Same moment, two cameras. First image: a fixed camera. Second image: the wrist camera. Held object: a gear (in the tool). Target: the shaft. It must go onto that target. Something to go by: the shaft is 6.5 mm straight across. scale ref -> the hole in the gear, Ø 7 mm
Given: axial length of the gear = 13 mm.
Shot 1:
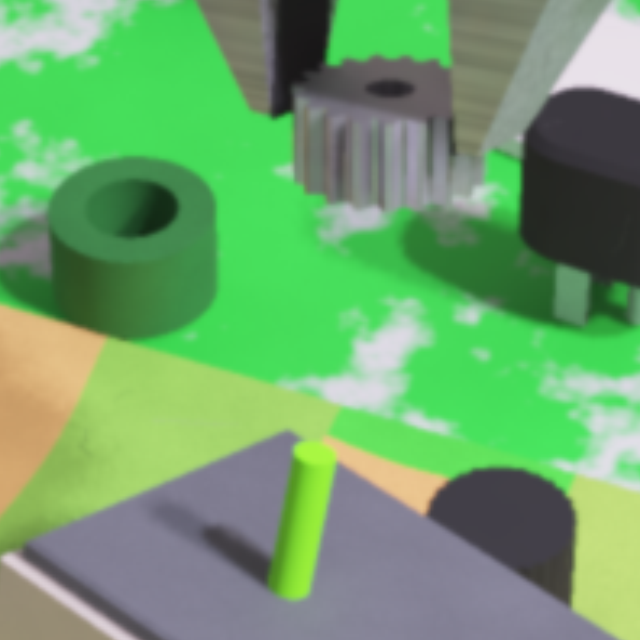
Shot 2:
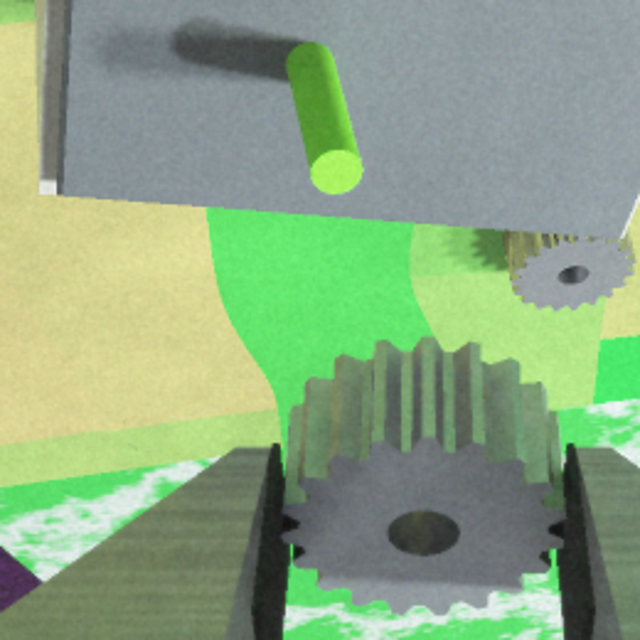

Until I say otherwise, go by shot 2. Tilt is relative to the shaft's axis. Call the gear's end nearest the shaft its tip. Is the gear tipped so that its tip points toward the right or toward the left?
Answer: Its tip points toward the right.

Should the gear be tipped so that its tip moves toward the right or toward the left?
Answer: Its tip should move toward the left.

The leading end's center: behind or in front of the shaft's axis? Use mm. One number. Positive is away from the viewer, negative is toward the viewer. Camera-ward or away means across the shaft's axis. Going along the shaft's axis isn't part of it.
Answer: -1

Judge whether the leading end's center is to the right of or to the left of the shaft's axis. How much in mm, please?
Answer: 2 mm right
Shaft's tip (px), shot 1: (315, 453)
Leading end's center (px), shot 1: (389, 174)
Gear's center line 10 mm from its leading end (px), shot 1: (390, 108)
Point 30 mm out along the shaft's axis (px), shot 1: (350, 277)
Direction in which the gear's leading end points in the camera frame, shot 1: [0.00, 0.88, 0.48]
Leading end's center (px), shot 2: (423, 434)
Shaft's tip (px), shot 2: (336, 172)
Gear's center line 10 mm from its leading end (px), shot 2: (423, 510)
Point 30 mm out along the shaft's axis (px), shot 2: (377, 336)
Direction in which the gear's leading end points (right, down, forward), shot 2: [0.00, -0.78, 0.63]
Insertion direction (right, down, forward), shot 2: [-0.19, -0.76, 0.62]
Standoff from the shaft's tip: 47 mm
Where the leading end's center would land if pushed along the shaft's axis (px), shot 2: (352, 159)
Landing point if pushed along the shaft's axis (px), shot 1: (332, 453)

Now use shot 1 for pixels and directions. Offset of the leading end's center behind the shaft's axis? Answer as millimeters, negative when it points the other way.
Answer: 1

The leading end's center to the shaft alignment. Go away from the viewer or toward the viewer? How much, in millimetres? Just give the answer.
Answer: 1 mm toward
